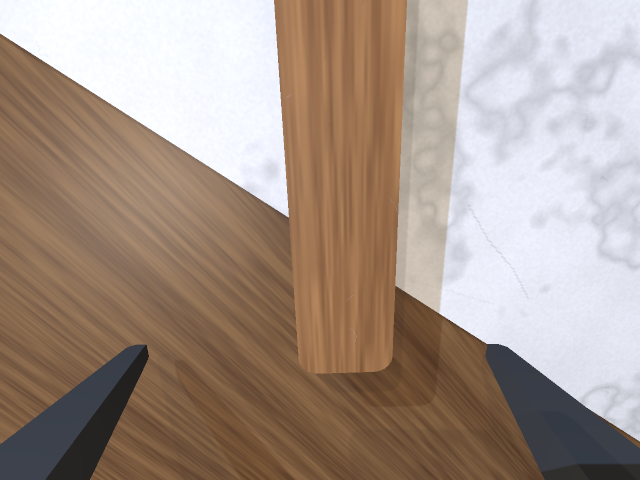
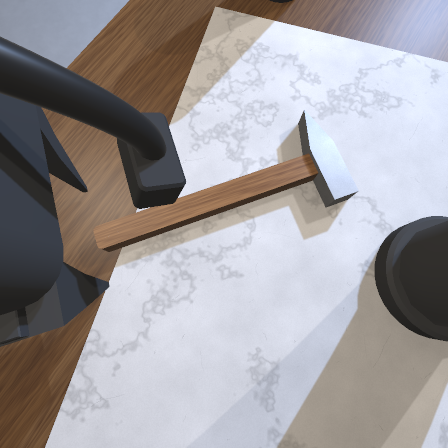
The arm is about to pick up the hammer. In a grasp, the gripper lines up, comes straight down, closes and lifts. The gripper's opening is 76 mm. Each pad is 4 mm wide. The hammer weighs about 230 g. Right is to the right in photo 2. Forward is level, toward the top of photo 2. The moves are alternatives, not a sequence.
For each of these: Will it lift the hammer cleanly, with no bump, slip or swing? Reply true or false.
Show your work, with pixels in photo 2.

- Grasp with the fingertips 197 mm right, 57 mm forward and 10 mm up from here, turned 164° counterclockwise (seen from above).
Open fingertips: [339, 121] and [353, 209]
Their height above the table: 15 mm
Way in: clear.
The fingers overlap it by 6 mm from their tips.
They only catch its edge, so the first finger pushes it aside.
Answer: false

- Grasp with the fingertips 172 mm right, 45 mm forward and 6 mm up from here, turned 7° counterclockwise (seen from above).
Open fingertips: [291, 141] and [337, 221]
Their height above the table: 10 mm
Way in: clear.
The fingers overlap it by 10 mm from their tips.
Width at the pads: 43 mm
Once gripped, the pads press on it about 5° from head-on.
Weight: about 230 g
Center of mass: [309, 169], 8 mm horizontally from the middle of where it's gripped
The pads can hold that.
Answer: true

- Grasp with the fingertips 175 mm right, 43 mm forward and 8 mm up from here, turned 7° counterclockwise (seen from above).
Open fingertips: [295, 141] and [342, 222]
Their height above the table: 12 mm
Way in: clear.
The fingers overlap it by 8 mm from their tips.
Width at the pads: 43 mm
Once gripped, the pads press on it about 5° from head-on.
Weight: about 230 g
Center of mass: [309, 169], 15 mm horizontally from the middle of where it's gripped
The pads can hold that.
Answer: true

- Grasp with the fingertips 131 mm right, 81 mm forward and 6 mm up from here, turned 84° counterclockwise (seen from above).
Open fingertips: [216, 147] and [305, 130]
Their height above the table: 10 mm
Way in: a finger hits the hammer at [308, 125].
Answer: false
